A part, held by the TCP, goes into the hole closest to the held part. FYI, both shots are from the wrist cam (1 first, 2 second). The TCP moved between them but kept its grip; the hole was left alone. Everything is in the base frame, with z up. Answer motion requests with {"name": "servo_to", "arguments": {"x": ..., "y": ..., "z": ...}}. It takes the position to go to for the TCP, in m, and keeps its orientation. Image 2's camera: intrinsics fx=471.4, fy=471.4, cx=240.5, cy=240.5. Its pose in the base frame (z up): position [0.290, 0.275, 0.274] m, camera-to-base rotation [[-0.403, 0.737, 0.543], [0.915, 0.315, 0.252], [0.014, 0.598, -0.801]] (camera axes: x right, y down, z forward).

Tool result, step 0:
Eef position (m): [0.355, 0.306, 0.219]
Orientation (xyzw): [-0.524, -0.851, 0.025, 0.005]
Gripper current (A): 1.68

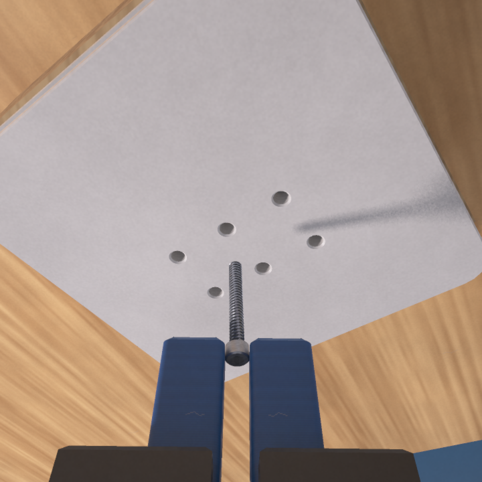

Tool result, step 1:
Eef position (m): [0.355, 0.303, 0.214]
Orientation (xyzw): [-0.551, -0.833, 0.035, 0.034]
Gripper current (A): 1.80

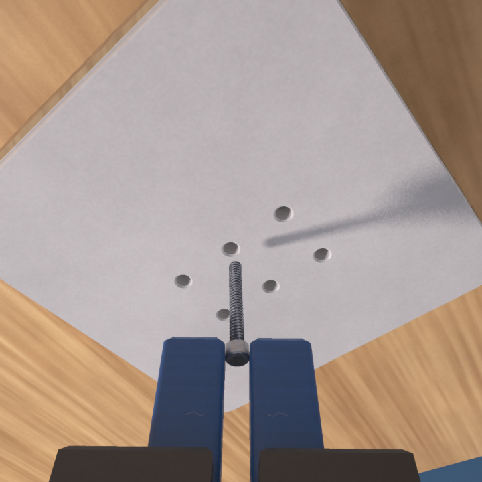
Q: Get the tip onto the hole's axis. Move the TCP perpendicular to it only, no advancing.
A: {"name": "servo_to", "arguments": {"x": 0.355, "y": 0.302, "z": 0.214}}
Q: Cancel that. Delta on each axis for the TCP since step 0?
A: [0.000, -0.003, -0.005]
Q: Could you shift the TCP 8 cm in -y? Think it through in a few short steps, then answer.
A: Now at [0.355, 0.303, 0.214]
Move by [0.000, -0.080, 0.000]
x: 0.355 + 0.000 = 0.355
y: 0.303 - 0.080 = 0.223
z: 0.214 + 0.000 = 0.214
=> {"name": "servo_to", "arguments": {"x": 0.355, "y": 0.223, "z": 0.214}}
